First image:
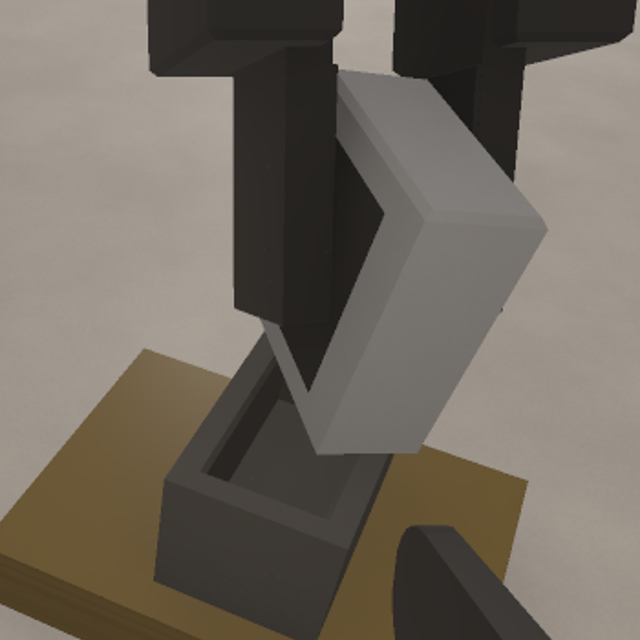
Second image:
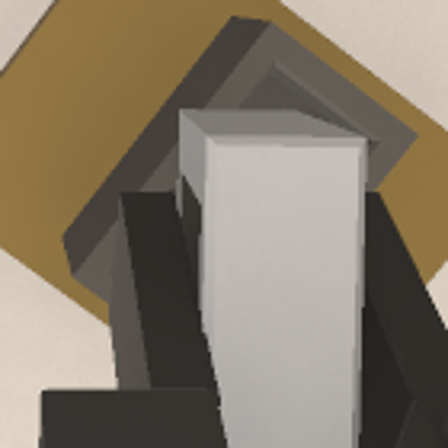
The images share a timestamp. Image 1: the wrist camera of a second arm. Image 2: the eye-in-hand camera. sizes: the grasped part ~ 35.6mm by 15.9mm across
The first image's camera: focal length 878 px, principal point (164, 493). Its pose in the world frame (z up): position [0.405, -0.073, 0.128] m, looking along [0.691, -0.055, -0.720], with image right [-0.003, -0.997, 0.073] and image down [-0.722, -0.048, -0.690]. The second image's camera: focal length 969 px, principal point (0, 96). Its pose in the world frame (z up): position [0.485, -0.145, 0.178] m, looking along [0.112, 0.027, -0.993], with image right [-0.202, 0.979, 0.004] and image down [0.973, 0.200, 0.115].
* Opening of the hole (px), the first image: (307, 415)
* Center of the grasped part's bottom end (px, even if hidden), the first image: (326, 374)
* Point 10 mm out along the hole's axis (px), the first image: (319, 365)
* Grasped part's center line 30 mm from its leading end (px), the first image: (402, 200)
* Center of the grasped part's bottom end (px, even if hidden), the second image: (234, 235)
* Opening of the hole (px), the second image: (244, 206)
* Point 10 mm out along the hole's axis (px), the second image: (263, 223)
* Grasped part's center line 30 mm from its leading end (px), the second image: (269, 289)
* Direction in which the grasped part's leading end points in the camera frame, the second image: [0.11, -0.06, 0.99]
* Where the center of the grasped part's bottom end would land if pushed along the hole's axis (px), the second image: (224, 224)
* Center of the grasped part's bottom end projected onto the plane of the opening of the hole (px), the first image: (318, 403)
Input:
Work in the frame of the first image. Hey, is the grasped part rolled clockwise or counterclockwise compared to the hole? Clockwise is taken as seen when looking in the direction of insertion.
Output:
Counterclockwise
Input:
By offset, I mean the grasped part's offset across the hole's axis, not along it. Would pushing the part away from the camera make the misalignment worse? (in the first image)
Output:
Yes
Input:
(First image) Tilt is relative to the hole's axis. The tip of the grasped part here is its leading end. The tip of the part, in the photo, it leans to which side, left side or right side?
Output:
left
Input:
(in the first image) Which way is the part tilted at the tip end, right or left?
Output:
Left
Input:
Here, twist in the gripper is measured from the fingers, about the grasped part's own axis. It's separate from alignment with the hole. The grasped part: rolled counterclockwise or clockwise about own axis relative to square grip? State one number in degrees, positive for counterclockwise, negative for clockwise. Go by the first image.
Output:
0
